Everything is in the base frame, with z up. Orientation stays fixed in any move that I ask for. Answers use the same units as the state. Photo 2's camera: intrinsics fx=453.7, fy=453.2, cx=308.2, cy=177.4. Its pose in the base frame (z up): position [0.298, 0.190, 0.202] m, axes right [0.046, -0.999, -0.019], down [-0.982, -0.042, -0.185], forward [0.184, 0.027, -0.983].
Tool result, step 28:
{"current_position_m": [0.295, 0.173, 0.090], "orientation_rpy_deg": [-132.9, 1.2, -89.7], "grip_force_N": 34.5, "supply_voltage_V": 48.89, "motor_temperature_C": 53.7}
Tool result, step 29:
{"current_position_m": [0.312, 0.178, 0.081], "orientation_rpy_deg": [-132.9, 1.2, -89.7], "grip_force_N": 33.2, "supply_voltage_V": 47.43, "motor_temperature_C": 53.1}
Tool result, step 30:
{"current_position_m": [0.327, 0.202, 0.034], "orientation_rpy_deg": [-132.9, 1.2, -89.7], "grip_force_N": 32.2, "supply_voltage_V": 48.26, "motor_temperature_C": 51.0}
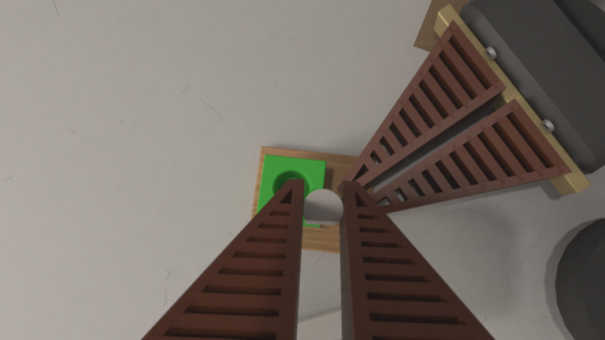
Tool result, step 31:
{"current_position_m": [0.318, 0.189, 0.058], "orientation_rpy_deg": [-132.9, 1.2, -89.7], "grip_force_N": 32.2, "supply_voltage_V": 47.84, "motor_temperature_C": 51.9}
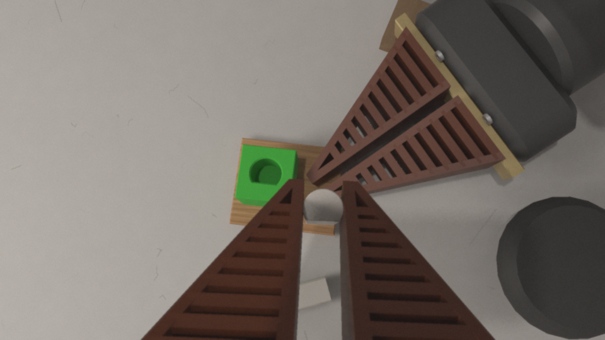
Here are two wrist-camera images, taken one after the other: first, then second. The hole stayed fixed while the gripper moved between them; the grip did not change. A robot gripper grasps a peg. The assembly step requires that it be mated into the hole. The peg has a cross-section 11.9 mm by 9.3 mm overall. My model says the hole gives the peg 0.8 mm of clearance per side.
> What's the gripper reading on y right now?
0.189 m

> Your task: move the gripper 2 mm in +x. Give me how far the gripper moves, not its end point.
[0.002, 0.000, 0.000]
